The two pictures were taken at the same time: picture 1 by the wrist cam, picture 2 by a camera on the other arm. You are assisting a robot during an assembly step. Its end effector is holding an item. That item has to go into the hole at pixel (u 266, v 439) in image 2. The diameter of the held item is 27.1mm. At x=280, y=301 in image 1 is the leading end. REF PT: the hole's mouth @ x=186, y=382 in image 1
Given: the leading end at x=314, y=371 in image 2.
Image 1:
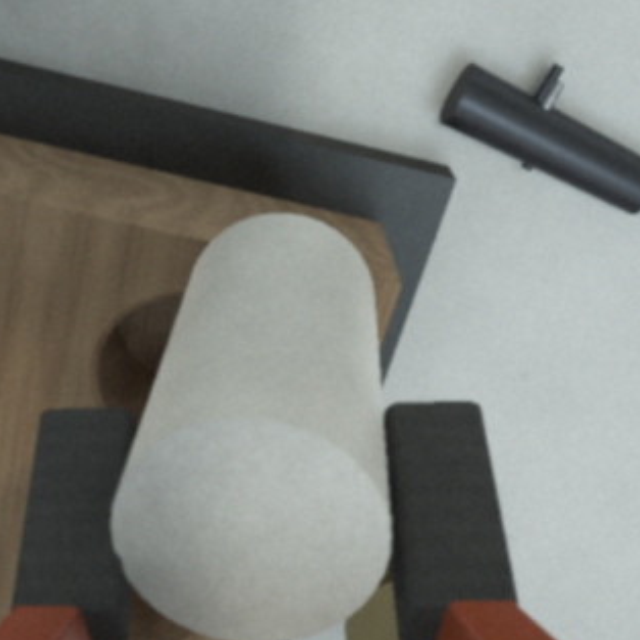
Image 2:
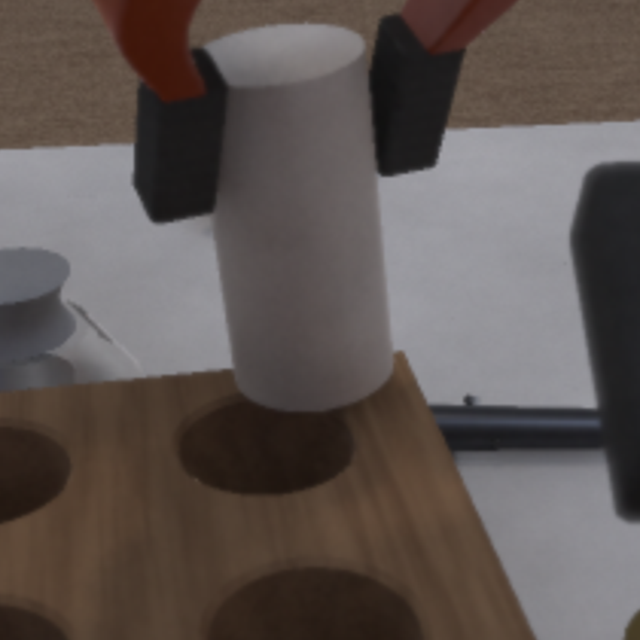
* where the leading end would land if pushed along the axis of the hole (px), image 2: x=314, y=377
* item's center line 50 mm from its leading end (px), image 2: x=281, y=97
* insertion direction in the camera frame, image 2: [0.05, 0.91, 0.41]
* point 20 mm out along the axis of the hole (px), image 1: x=178, y=451
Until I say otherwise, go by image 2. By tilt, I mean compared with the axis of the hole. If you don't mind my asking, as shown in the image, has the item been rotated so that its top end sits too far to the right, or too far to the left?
Its top end sits 4.4° too far to the left.
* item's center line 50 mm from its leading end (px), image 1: x=254, y=497
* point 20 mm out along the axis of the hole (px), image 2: x=261, y=328
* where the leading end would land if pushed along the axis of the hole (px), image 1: x=280, y=297
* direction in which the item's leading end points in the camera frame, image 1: [0.10, -0.52, 0.85]
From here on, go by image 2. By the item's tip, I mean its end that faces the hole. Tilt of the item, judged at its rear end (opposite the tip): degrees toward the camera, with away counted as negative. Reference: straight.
1.6°
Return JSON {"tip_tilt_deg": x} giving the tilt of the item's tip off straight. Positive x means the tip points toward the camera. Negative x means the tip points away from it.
{"tip_tilt_deg": -1.6}
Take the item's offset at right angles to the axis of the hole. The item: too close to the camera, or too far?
Too far
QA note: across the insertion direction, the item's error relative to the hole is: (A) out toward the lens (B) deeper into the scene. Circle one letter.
B
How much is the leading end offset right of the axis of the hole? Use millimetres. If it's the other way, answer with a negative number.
+8.3
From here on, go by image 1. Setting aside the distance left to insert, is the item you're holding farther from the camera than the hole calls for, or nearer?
Nearer
